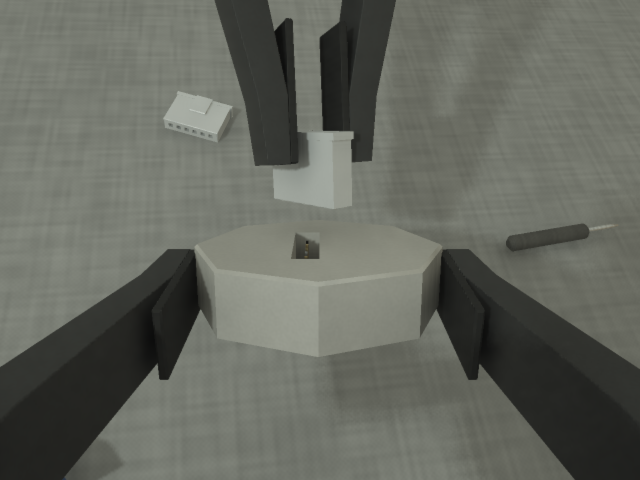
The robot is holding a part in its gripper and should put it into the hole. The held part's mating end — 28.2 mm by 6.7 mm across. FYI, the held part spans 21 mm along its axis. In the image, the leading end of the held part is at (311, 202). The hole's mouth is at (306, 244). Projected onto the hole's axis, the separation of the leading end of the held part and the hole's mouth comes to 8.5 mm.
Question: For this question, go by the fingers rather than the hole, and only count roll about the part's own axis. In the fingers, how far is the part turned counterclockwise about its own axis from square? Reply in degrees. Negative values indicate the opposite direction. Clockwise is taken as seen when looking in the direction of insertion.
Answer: +21
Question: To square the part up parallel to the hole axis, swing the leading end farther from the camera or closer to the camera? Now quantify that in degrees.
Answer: 0°
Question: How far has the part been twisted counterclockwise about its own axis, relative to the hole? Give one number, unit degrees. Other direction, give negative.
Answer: +39
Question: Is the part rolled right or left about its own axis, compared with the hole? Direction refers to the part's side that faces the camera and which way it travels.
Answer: Right
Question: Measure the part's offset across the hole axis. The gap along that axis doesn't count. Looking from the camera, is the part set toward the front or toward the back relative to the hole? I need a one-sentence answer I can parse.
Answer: It is set toward the back.
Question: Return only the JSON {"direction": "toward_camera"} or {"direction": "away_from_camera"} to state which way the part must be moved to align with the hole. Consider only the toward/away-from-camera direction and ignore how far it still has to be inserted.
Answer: {"direction": "toward_camera"}
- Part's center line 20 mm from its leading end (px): (308, 133)
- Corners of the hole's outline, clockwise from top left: (295, 232), (319, 232), (319, 258), (290, 258)
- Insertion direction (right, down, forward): [0.00, 0.97, 0.24]
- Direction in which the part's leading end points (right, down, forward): [0.03, 0.97, 0.24]
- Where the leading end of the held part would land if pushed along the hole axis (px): (311, 231)
